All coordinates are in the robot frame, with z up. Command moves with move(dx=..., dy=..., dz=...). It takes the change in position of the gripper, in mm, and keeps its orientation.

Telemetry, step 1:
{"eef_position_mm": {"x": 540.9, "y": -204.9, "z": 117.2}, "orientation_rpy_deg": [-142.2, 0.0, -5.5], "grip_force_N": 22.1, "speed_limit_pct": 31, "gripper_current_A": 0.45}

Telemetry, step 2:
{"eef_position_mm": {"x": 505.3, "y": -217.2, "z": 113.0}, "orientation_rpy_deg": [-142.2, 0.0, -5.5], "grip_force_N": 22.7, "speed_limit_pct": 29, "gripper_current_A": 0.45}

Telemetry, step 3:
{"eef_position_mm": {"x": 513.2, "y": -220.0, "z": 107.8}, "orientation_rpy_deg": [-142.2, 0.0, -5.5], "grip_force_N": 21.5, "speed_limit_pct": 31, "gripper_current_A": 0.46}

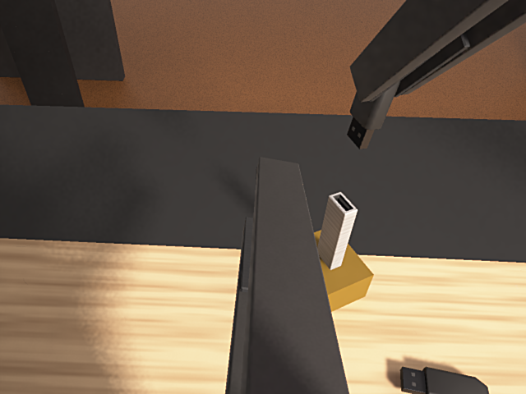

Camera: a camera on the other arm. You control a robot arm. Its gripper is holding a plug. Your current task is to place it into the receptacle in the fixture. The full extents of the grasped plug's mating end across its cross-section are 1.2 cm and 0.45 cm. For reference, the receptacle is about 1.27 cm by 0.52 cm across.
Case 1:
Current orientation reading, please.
[-142.2, 0.0, -5.5]

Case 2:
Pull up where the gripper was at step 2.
{"x": 505.3, "y": -217.2, "z": 113.0}
